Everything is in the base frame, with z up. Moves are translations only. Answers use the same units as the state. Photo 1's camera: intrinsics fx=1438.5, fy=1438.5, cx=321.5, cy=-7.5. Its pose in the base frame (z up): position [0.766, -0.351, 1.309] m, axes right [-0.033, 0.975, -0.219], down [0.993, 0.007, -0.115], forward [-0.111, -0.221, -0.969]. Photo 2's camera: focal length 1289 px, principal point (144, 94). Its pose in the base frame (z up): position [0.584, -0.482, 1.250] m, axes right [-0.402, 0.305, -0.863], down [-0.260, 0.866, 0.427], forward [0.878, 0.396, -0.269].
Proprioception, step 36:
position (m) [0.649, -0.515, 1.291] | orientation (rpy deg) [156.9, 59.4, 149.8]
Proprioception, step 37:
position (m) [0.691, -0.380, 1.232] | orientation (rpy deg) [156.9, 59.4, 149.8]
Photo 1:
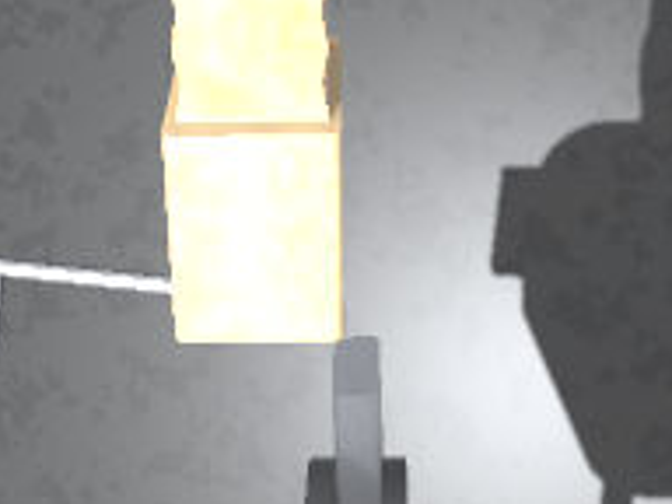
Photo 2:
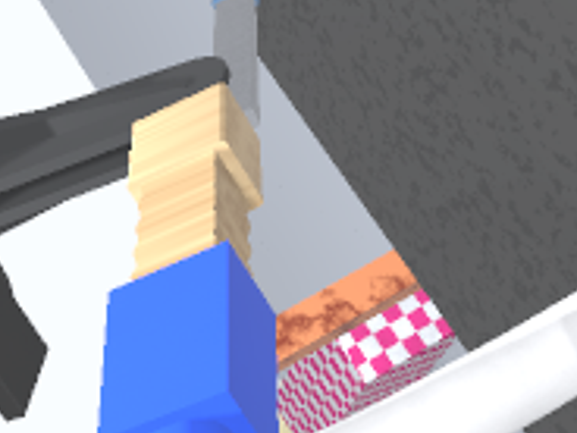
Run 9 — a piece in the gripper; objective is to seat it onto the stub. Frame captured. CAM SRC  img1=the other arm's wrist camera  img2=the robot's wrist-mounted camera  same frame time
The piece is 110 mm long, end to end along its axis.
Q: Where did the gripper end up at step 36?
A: [0.649, -0.515, 1.291]
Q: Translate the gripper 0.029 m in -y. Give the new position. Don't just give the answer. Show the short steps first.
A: Now at [0.691, -0.380, 1.232]
Move by [0.000, -0.029, 0.000]
x: 0.691 + 0.000 = 0.691
y: -0.380 - 0.029 = -0.409
z: 1.232 + 0.000 = 1.232
Final answer: [0.691, -0.409, 1.232]
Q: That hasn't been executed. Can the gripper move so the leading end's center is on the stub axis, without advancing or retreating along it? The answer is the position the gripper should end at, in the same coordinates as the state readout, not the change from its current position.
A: [0.689, -0.373, 1.227]
